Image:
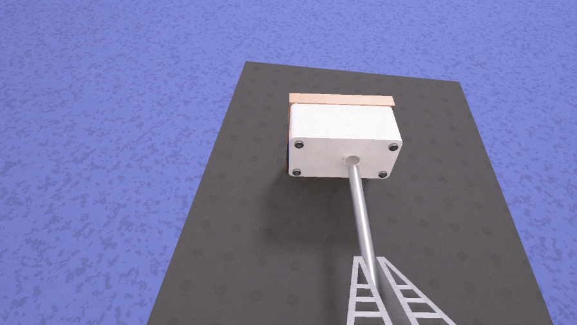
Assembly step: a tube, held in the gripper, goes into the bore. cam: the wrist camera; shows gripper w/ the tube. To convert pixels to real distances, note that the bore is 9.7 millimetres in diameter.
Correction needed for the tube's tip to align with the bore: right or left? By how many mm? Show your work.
Leading end at (353, 168), bore at (352, 160)
Gap along the axis ≈ 4.6 mm
Pushed straight in, it lands at (352, 163)
Its miss has a component of 0.5 px left
Scale that way ≈ 1.53 px/mm
Offset = 0.5 / 1.53 = 0.3 mm
Final answer: right, 0.3 mm
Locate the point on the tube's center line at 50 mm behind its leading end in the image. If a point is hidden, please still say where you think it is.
(364, 236)
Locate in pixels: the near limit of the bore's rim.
(351, 155)
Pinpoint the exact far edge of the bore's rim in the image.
(353, 165)
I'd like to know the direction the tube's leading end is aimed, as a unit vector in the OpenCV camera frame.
[0.00, -0.76, 0.65]
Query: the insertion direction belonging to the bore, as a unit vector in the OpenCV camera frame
[0.00, -0.75, 0.66]
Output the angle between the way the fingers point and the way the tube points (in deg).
30°
